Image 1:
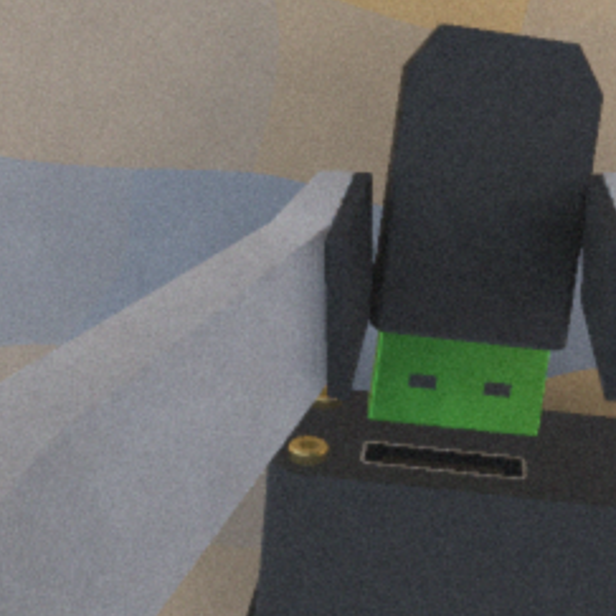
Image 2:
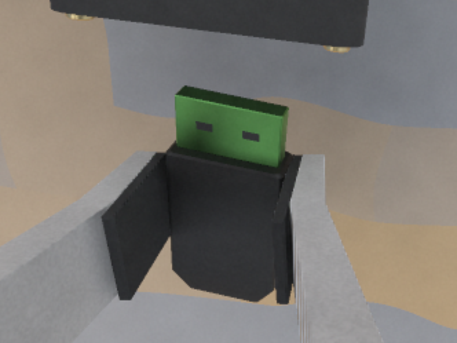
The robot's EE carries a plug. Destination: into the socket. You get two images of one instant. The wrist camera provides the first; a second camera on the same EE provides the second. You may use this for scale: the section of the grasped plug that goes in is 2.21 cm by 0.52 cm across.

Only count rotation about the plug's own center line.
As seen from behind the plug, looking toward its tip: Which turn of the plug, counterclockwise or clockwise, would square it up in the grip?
clockwise
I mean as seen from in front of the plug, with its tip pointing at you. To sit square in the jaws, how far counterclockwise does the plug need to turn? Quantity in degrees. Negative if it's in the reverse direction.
8
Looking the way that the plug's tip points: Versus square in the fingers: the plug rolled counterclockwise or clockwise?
counterclockwise
